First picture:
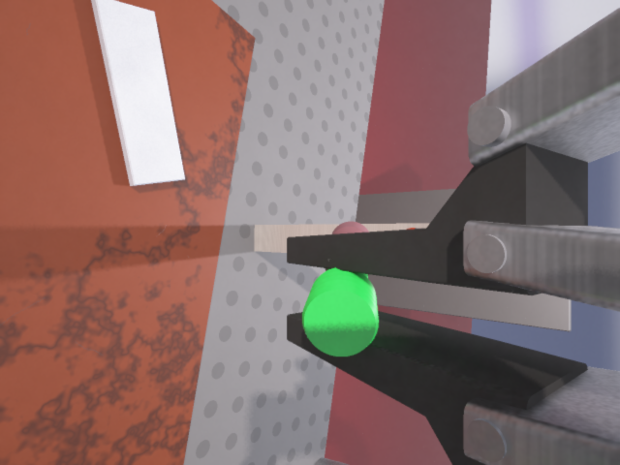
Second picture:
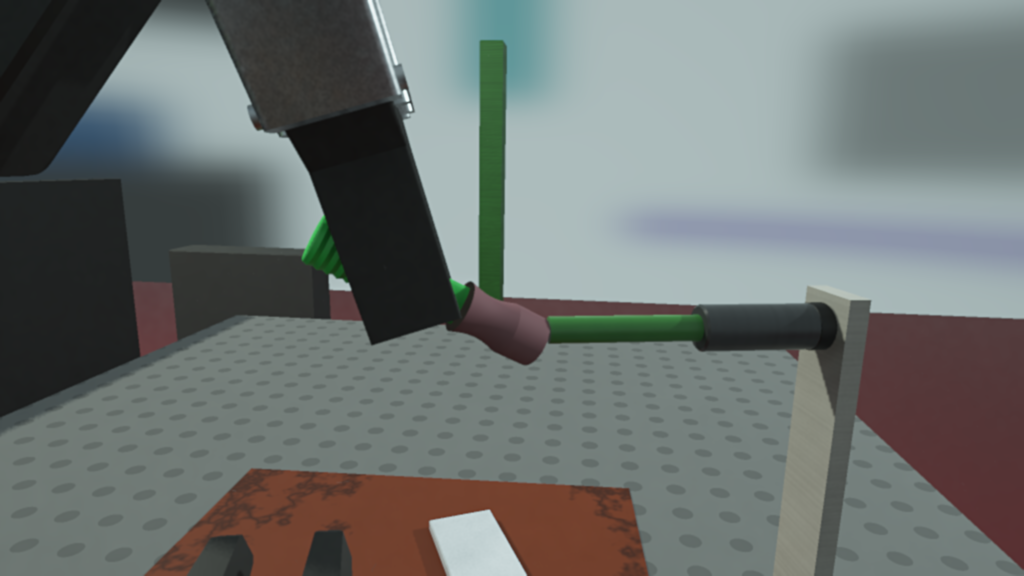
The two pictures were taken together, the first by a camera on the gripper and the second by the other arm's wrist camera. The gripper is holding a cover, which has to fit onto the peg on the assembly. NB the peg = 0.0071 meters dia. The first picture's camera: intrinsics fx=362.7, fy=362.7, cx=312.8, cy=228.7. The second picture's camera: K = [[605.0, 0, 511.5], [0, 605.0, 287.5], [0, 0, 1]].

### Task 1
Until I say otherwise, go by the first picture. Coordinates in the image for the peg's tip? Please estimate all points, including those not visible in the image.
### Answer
[364, 244]
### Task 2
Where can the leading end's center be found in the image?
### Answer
[350, 241]
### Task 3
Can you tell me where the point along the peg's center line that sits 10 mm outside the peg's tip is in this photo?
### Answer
[349, 244]
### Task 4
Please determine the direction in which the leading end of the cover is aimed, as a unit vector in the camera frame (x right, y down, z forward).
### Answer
[0.13, -0.19, 0.97]
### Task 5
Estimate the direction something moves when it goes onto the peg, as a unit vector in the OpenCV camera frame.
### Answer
[0.60, 0.02, 0.80]
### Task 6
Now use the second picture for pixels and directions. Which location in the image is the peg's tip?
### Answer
[548, 330]
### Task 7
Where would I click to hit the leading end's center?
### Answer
[534, 341]
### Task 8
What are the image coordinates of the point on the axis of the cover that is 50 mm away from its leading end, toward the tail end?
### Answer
[358, 257]
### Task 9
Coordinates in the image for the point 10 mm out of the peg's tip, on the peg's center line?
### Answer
[510, 330]
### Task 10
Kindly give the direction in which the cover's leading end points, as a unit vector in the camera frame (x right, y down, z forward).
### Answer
[0.82, 0.42, 0.40]
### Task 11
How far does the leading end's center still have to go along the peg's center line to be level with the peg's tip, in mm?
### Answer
3.5 mm
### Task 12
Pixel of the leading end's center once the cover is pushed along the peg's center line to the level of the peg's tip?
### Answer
[547, 341]
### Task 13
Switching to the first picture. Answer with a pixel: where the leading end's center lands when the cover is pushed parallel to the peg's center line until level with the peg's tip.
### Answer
[356, 241]
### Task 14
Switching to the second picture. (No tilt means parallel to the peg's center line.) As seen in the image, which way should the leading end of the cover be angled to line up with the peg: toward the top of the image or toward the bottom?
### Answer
top
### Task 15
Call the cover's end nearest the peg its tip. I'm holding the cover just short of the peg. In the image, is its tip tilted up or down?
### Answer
Down
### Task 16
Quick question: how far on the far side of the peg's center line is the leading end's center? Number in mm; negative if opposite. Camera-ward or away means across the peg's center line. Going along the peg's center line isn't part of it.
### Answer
1.7
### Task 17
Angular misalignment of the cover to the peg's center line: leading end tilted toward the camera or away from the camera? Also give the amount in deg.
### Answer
away, 22 deg
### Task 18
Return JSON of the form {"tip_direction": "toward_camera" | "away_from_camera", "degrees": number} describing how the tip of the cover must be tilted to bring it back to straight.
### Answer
{"tip_direction": "toward_camera", "degrees": 22}
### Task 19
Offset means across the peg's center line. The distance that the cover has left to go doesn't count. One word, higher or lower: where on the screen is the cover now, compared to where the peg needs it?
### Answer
lower
